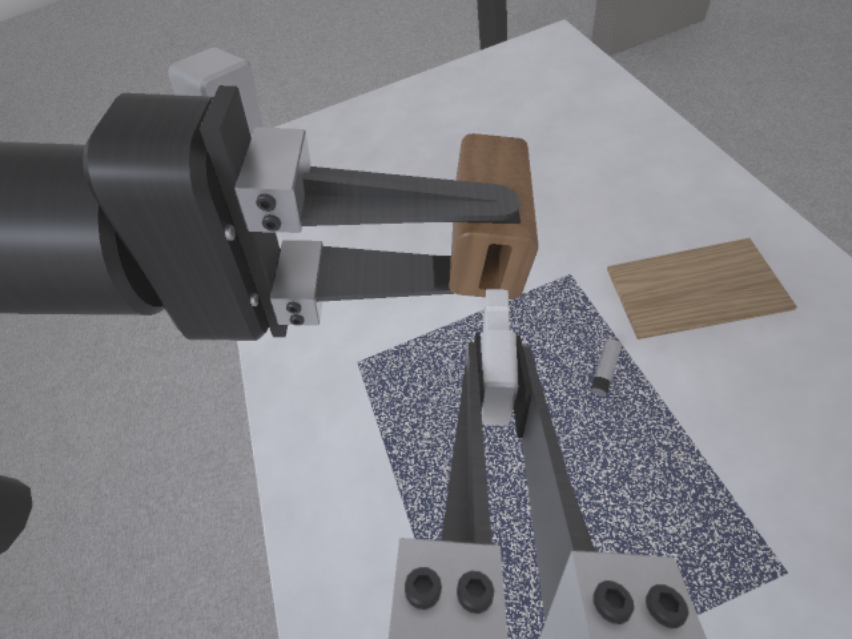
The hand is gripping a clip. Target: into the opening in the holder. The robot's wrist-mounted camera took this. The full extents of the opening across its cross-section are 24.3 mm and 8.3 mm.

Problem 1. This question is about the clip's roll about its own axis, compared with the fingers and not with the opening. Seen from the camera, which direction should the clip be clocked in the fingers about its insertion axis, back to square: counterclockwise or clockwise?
clockwise

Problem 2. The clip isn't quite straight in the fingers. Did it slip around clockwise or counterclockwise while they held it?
It slipped around counterclockwise, 3 degrees.

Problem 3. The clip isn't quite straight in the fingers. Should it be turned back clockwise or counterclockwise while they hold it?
It should be turned back clockwise, 3 degrees.

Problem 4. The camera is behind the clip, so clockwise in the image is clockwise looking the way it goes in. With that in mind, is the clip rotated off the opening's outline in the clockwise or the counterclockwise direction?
It's rotated off in the counterclockwise direction.
